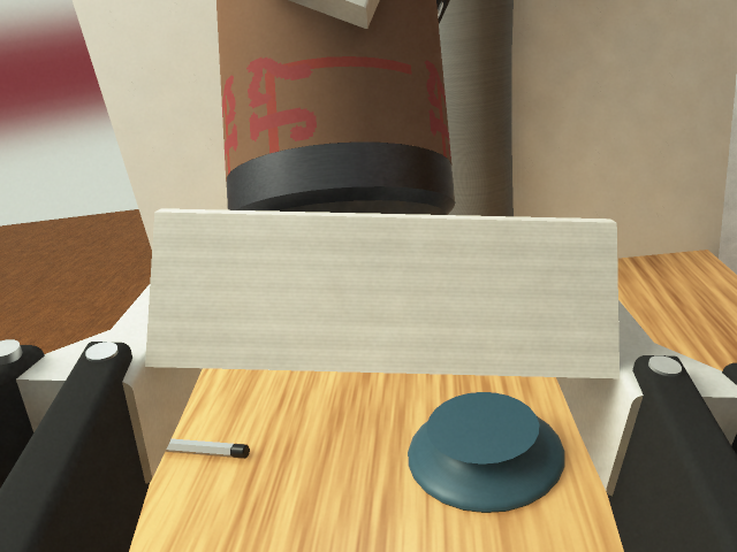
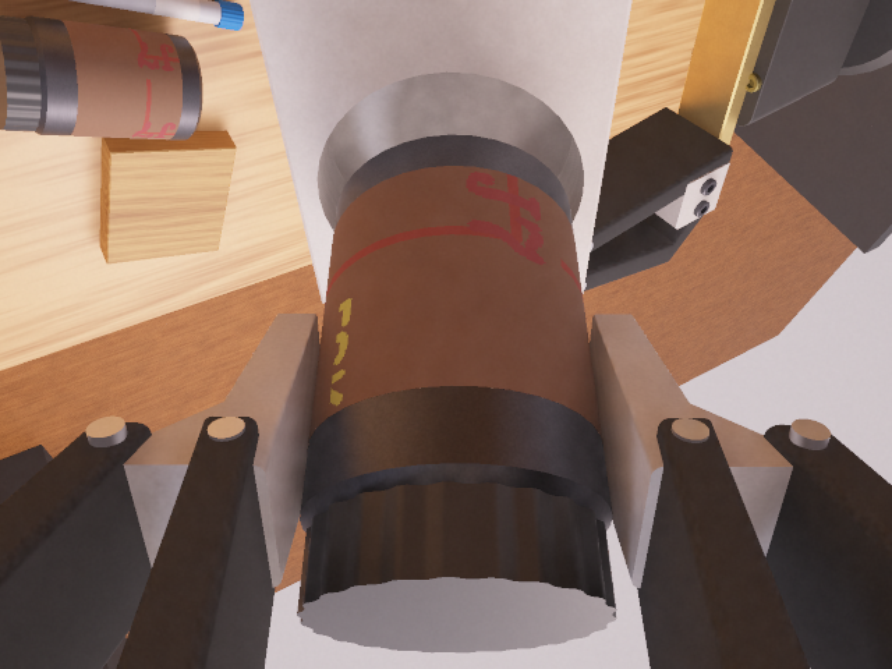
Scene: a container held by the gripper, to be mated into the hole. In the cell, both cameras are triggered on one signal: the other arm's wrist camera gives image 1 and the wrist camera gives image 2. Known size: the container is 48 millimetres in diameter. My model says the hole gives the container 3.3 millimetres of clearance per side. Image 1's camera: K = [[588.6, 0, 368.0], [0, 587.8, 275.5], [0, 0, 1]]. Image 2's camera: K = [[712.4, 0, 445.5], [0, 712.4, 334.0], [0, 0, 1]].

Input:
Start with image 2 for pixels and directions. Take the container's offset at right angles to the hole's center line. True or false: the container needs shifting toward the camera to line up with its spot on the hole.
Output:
True

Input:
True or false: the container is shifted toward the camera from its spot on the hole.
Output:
False

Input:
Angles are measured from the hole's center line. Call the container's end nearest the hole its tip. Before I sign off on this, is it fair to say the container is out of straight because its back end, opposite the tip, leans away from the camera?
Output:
Yes

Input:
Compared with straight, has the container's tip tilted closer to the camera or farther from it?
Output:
Closer to the camera.

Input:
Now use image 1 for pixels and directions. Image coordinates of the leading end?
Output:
(343, 225)

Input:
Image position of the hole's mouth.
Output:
(360, 242)

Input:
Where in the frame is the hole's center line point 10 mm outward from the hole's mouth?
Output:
(362, 196)

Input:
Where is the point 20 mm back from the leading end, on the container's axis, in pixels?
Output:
(336, 134)

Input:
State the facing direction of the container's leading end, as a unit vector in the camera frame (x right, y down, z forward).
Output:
[0.08, 0.99, -0.10]

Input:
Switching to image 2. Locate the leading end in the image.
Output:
(453, 220)

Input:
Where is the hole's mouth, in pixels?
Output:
(450, 194)

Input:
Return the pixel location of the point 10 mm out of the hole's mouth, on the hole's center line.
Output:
(450, 226)

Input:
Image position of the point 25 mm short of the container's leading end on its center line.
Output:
(453, 318)

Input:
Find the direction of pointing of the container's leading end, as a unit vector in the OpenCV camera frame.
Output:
[0.00, -0.82, 0.57]

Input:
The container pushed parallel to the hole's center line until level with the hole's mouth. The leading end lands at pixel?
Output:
(453, 209)

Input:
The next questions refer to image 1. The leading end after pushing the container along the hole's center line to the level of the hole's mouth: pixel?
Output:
(343, 241)

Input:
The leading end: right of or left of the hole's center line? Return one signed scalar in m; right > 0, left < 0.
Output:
-0.0038

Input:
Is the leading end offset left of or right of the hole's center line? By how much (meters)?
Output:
0.0038 m left

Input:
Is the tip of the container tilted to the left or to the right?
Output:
The tip is tilted to the right.
